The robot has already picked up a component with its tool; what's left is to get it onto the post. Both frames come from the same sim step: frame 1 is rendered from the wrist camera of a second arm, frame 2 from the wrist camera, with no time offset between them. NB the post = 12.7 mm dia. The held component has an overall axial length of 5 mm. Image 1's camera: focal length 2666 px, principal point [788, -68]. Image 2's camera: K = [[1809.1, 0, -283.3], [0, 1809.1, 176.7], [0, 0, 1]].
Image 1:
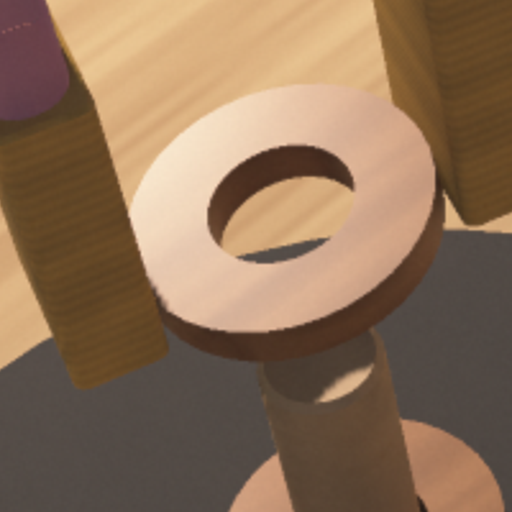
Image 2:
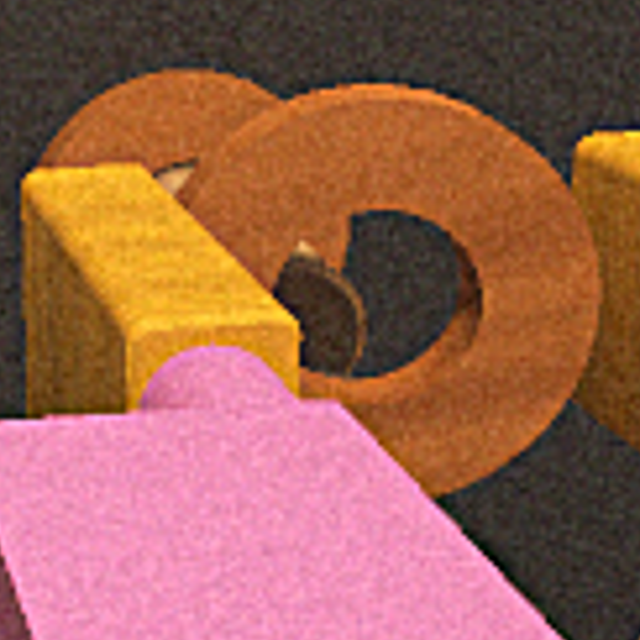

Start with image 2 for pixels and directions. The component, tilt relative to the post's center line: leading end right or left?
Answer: right
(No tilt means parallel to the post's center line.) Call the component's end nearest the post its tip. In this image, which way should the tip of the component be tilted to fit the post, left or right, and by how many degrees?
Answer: Left, 6 degrees
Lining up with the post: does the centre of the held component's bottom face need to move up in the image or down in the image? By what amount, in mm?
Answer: down, 7.3 mm
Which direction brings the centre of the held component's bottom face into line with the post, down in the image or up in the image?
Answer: down
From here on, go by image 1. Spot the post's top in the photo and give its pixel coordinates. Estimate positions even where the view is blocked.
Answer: [319, 357]
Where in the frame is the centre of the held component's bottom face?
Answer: [294, 235]
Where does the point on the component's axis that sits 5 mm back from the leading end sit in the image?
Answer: [281, 203]
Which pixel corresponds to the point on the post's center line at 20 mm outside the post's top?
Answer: [287, 224]
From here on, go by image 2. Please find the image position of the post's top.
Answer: [289, 336]
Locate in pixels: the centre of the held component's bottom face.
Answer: [357, 286]
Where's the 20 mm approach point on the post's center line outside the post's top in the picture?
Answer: [380, 431]
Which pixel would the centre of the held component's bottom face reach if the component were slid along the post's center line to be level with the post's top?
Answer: [312, 248]
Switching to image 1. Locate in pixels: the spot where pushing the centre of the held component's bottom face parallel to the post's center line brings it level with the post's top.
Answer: [309, 300]
